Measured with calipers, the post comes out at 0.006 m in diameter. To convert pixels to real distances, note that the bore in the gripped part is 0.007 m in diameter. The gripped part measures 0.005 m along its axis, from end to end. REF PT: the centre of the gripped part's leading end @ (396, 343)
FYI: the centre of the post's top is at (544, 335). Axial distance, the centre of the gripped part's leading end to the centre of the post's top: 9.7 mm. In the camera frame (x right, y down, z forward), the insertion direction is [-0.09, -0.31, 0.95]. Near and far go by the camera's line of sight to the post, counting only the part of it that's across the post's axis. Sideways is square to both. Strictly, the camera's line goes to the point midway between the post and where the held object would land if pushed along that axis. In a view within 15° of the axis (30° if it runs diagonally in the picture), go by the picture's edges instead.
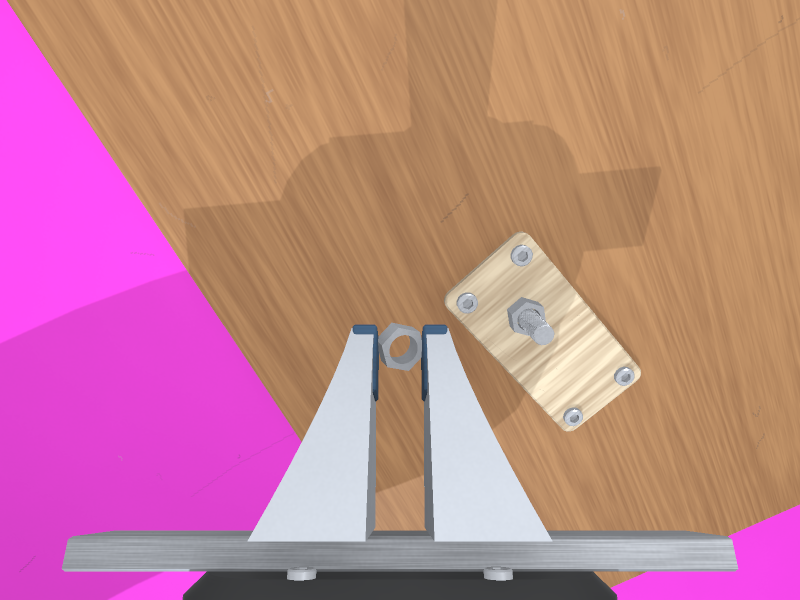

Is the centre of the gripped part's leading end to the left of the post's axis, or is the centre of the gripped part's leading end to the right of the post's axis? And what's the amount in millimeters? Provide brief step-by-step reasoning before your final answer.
Leading end at (396, 343), post at (544, 335)
Gap along the axis ≈ 9.7 mm
Pushed straight on, it lands at (393, 328)
Its miss has a component of 126.4 px left
Scale that way ≈ 3.81 px/mm
Offset = 126.4 / 3.81 = 33.2 mm
Answer: 33.2 mm left
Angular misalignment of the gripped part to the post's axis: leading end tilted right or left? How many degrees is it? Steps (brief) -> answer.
Leading end at (396, 343)
10 mm back along its center line: (411, 356)
If it were straight, that would be at (400, 361)
The difference has a component of 11.7 px right
At about 4.46 px/mm, that's 11.7 / 4.46 = 2.6 mm
Its rear end leans asin(2.6 / 10) = 15° that way, so its leading end points left
Answer: 15 degrees left
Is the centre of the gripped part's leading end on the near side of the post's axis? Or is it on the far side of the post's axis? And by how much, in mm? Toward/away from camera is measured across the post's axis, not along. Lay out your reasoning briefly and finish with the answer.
Leading end at (396, 343), post at (544, 335)
Gap along the axis ≈ 9.7 mm
Pushed straight on, it lands at (393, 328)
Its miss has a component of 80.7 px to the near side
Scale that way ≈ 3.45 px/mm
Offset = 80.7 / 3.45 = 23.4 mm
Answer: 23.4 mm to the near side
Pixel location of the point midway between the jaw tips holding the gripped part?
(400, 332)
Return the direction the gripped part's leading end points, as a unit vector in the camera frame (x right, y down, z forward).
[-0.33, -0.20, 0.92]
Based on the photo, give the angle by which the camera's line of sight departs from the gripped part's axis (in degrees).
25
